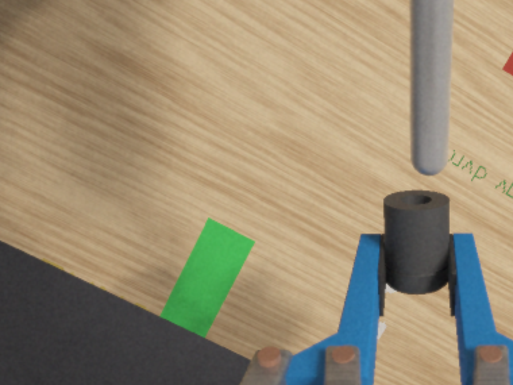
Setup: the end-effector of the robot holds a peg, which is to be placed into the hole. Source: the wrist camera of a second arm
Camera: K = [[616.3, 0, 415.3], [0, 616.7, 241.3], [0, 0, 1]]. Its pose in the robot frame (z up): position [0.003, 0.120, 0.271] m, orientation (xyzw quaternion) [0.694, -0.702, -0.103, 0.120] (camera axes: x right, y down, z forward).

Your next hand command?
Tilt the peg's back end 15° away from the camera, pivoting on its tip. Move the peg 3 mm left and 28 mm away from the camera. Then push it straight in.
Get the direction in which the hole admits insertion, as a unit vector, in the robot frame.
[-1.00, 0.00, -0.06]
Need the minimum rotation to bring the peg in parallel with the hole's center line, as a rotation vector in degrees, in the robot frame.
[0, 15, 0]
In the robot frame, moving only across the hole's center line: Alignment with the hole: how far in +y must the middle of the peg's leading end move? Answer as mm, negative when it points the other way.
+2
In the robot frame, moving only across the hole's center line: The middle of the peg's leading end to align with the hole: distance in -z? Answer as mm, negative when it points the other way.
+28
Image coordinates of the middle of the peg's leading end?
(429, 173)
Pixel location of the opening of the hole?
(416, 199)
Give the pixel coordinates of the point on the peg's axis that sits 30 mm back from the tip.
(431, 31)
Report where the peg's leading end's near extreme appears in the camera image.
(429, 177)
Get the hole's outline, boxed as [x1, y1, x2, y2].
[401, 195, 432, 204]
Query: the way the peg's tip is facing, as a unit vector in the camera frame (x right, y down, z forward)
[0.00, 0.81, 0.59]
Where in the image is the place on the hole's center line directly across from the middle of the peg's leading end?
(416, 144)
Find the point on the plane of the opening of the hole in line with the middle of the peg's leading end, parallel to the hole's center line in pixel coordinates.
(428, 237)
